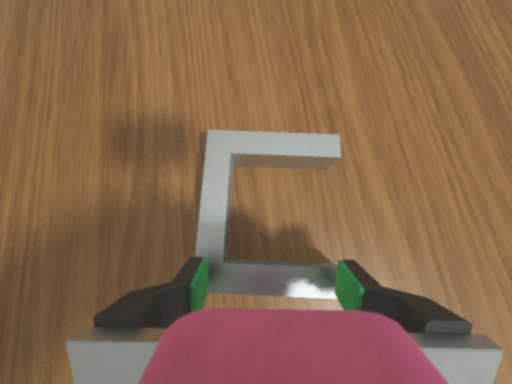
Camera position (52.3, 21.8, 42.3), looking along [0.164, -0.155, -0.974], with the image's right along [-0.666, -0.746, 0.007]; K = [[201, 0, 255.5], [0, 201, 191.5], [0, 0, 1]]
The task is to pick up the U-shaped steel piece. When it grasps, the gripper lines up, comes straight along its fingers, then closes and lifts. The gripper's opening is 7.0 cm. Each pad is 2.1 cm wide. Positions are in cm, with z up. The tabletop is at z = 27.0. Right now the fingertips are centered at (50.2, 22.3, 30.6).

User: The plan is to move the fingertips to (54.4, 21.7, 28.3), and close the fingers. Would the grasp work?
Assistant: Yes.

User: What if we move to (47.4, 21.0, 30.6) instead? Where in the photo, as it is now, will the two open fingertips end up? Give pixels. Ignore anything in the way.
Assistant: (260, 298) and (391, 300)

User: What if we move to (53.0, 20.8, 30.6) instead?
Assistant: (199, 218) and (319, 220)

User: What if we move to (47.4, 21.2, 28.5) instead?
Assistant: (257, 291) and (368, 293)

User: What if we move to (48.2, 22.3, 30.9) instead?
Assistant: (231, 306) and (367, 309)
